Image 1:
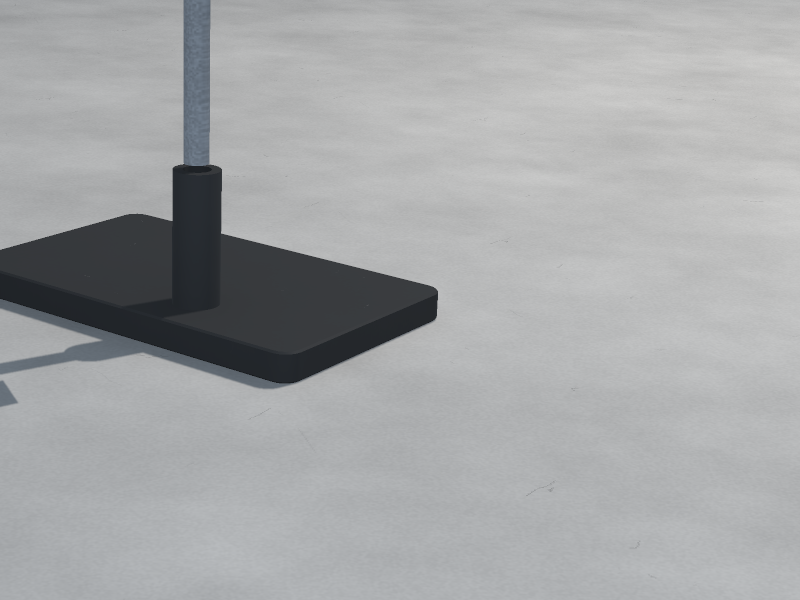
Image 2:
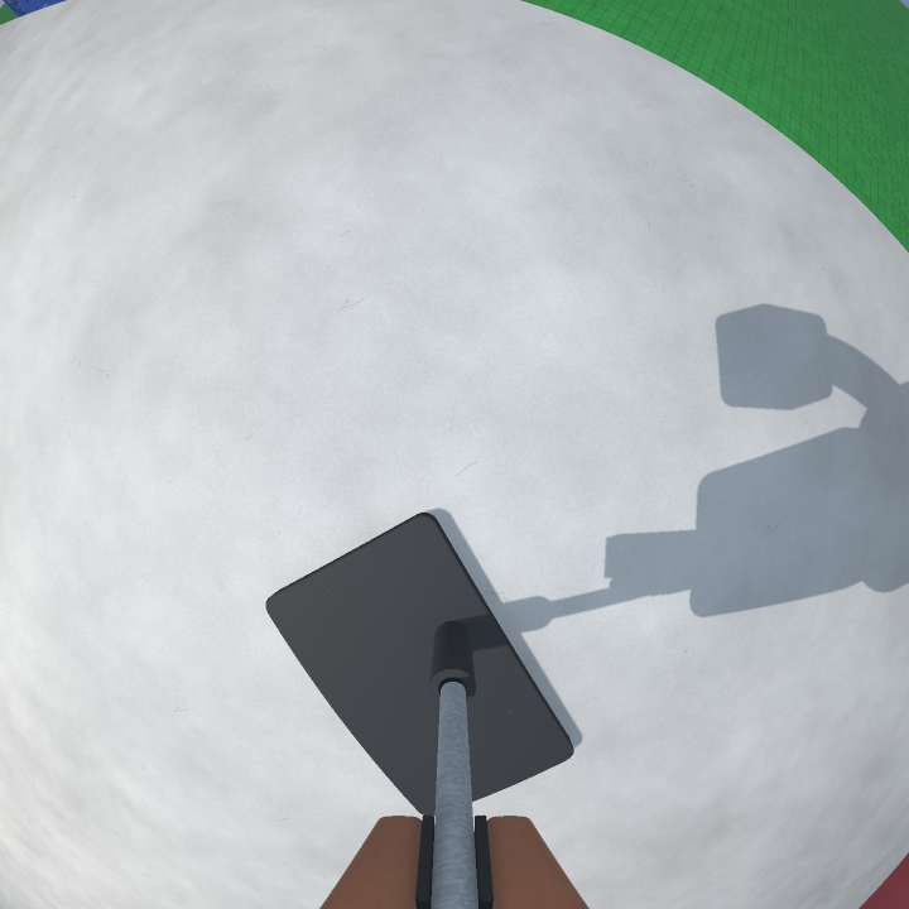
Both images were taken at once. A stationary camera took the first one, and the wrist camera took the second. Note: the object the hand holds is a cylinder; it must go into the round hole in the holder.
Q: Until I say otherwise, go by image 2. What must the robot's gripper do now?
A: It's lined up and straight, so slide it straight in.
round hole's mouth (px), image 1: (197,169)
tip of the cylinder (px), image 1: (196,162)
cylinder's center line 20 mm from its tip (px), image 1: (196,69)
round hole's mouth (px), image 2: (452,689)
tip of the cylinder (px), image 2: (453,692)
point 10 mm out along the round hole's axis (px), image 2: (452,712)
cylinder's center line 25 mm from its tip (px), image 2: (453,761)
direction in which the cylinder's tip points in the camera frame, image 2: [-0.01, 0.00, 1.00]
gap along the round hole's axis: 1 mm
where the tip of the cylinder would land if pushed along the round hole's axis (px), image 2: (453,689)
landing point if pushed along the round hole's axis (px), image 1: (196,169)

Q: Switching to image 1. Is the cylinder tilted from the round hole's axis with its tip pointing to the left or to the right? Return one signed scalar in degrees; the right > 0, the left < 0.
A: 0
